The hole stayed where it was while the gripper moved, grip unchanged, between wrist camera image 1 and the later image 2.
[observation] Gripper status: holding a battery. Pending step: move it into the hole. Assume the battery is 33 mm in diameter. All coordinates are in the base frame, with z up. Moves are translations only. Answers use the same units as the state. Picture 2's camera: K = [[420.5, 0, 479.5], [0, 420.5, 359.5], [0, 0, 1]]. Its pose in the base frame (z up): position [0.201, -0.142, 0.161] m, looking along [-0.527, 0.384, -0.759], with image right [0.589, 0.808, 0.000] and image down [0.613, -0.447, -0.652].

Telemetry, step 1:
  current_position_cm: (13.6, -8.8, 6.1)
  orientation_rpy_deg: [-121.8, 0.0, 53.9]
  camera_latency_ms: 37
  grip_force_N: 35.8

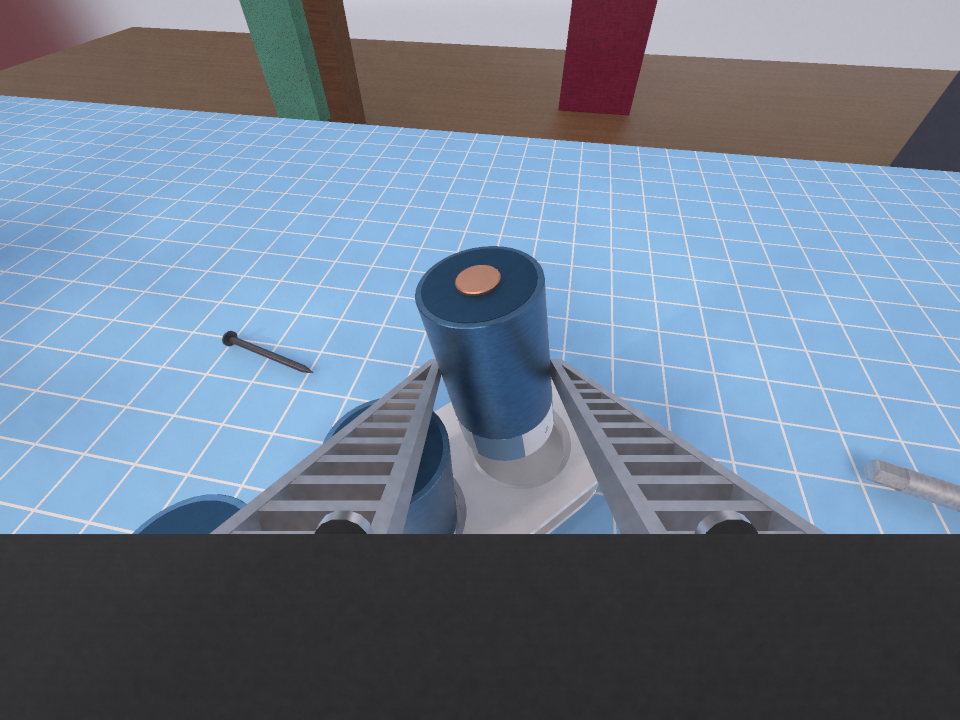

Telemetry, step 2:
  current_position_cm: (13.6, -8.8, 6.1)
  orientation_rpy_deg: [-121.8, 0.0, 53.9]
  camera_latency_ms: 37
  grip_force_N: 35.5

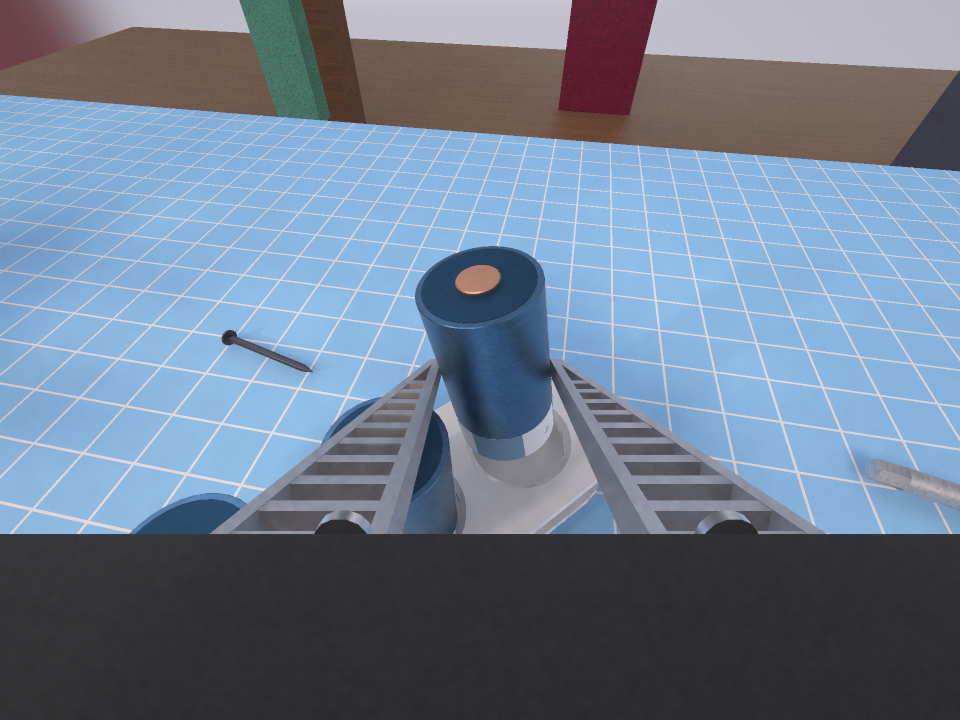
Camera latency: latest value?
37 ms
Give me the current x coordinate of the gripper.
13.6
